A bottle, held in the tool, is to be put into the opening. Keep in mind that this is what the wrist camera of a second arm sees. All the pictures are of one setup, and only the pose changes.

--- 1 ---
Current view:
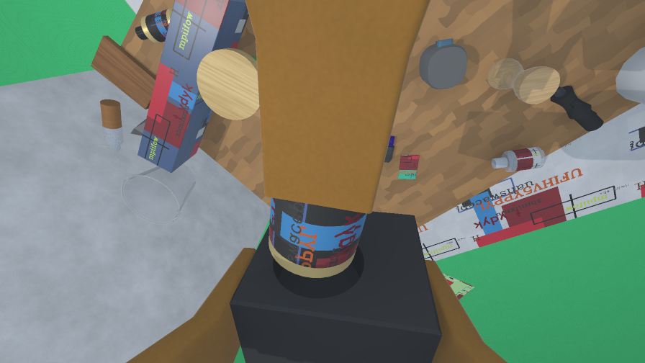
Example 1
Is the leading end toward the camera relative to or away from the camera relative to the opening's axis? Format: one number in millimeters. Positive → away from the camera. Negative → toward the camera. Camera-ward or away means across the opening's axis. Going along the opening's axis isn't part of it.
+3
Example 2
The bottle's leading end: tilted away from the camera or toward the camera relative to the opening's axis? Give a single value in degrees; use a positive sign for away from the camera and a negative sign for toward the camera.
+2
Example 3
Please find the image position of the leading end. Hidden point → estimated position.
(311, 246)
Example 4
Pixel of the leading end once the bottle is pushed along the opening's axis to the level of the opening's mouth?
(311, 251)

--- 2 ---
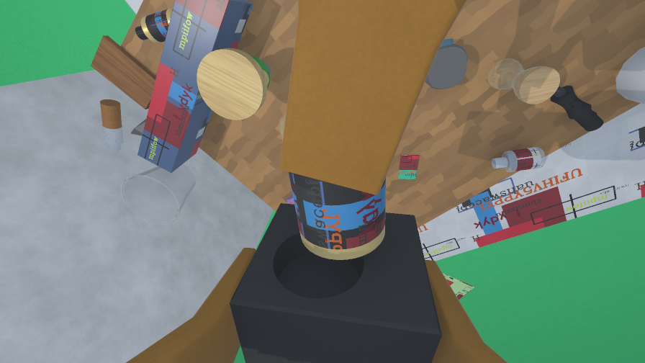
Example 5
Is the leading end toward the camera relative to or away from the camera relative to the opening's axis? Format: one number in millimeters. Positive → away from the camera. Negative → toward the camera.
+7
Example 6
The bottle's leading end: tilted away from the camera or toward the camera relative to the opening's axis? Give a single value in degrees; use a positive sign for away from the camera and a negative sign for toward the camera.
-1
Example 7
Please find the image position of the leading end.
(342, 234)
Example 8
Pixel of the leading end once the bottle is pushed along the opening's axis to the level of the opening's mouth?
(342, 242)

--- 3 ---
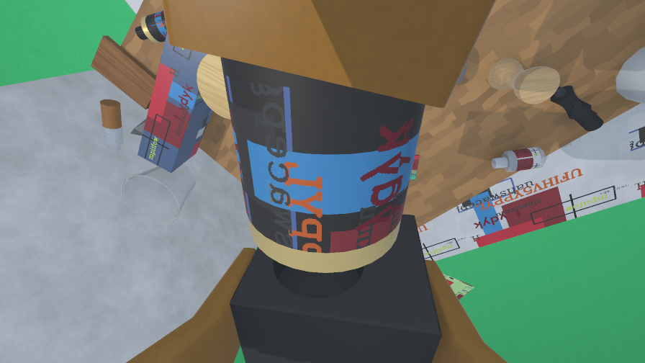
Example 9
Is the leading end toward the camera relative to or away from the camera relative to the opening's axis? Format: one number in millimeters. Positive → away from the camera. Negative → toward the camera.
-18
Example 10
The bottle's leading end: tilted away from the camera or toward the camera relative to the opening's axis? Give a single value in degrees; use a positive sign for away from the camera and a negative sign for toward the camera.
0
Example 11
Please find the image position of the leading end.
(323, 223)
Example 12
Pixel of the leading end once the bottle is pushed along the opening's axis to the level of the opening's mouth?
(324, 318)

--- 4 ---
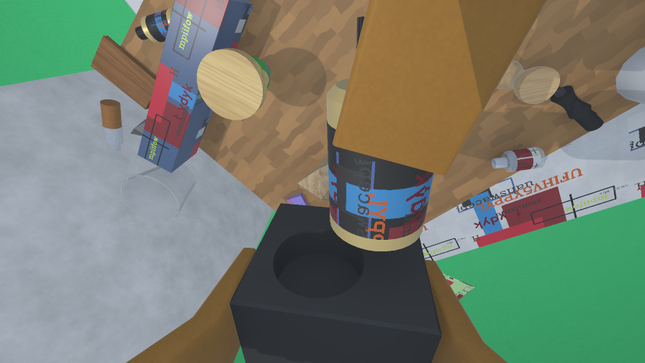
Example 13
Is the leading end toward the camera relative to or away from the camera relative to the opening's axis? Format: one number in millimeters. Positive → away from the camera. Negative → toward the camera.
+5
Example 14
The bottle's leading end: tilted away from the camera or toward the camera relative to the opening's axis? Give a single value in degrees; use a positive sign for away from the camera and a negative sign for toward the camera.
0
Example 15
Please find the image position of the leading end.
(374, 224)
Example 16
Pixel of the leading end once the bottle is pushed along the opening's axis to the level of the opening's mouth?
(371, 249)

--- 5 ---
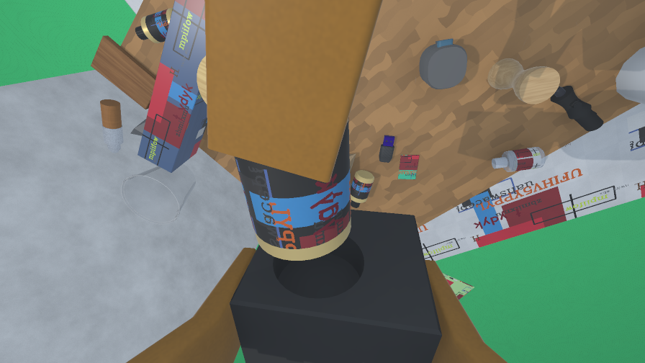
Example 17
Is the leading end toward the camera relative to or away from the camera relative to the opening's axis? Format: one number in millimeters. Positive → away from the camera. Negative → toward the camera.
0
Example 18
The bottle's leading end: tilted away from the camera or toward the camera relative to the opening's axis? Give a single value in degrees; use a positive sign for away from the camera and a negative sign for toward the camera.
0
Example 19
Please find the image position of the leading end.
(304, 230)
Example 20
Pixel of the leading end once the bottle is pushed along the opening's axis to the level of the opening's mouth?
(305, 257)
